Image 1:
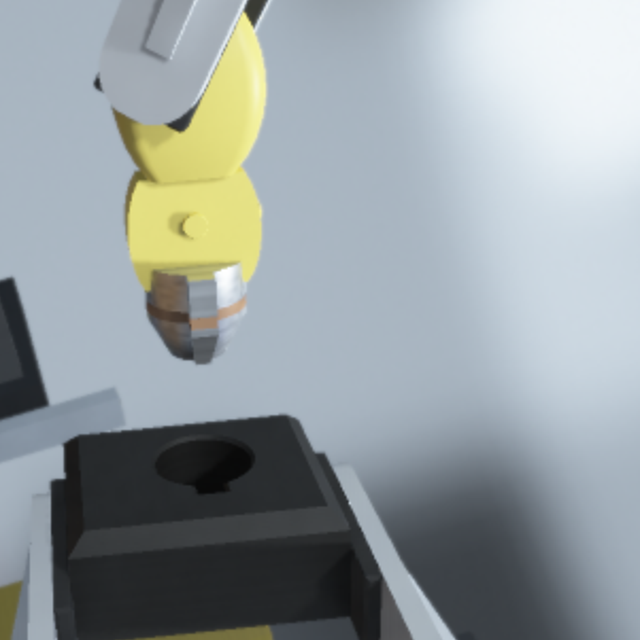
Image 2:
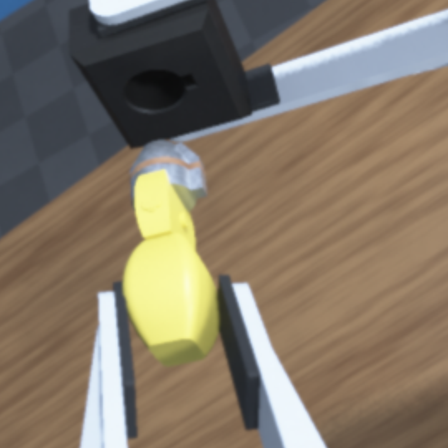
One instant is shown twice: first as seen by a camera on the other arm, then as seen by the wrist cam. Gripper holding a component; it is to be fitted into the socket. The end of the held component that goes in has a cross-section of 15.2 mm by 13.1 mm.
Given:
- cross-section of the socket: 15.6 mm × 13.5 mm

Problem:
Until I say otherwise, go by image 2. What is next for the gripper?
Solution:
It's lined up and straight, so slide it straight in.
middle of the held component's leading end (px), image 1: (198, 348)
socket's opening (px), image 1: (202, 459)
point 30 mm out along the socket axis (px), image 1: (191, 257)
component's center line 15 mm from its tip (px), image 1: (192, 242)
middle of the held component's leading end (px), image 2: (159, 151)
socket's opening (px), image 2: (155, 92)
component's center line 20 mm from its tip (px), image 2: (166, 231)
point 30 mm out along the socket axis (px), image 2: (164, 202)
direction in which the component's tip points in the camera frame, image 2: [-0.04, -0.82, 0.56]
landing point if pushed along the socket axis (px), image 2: (154, 91)
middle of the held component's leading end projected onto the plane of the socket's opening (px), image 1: (204, 459)
